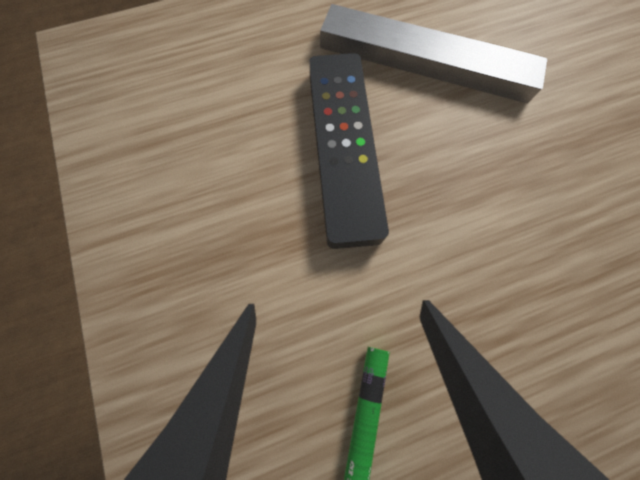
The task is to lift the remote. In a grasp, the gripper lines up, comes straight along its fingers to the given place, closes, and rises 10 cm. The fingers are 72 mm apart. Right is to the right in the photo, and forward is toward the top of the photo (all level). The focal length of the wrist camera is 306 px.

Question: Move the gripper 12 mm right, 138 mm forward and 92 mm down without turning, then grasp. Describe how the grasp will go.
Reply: It's held firmly, and lifts cleanly.

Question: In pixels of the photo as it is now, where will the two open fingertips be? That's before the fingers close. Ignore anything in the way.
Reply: [299, 150] and [384, 149]

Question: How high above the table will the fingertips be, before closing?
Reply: 12 mm
